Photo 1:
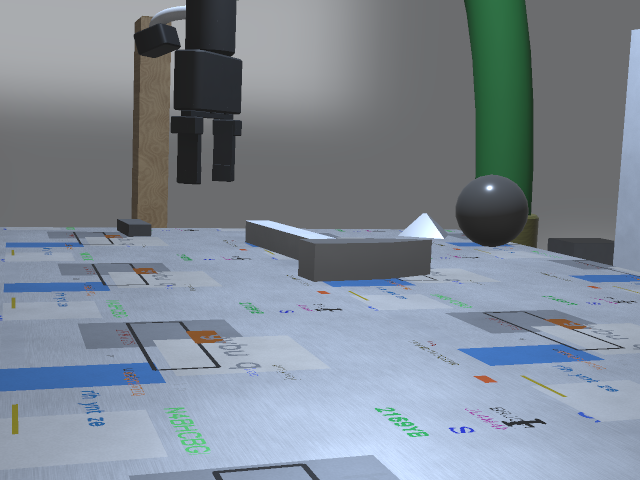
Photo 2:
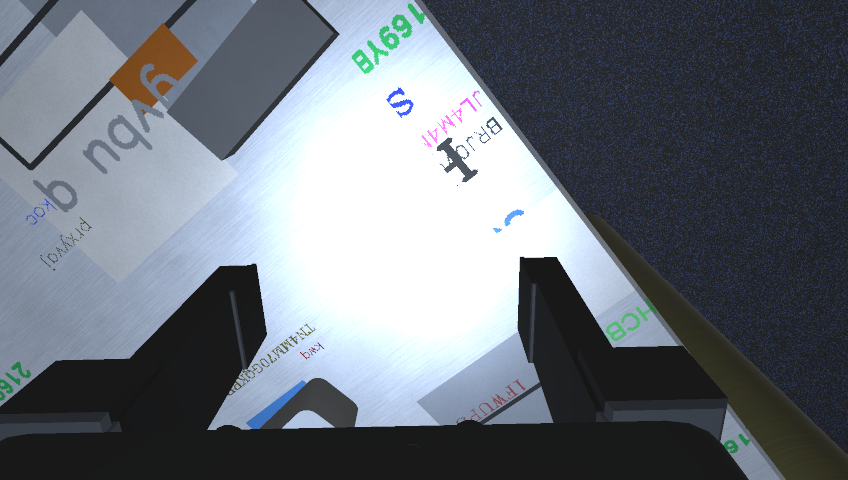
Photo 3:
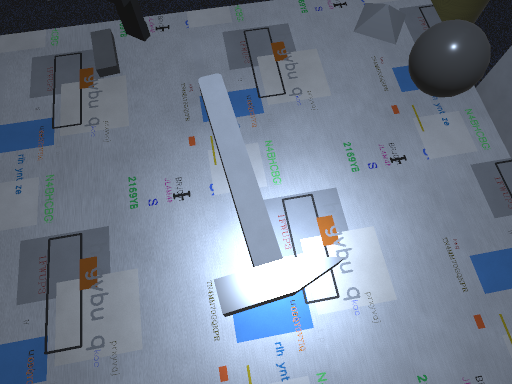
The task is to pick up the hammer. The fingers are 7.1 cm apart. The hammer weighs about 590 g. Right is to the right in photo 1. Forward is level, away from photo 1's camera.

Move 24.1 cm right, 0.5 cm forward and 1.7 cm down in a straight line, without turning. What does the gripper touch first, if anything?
Nothing
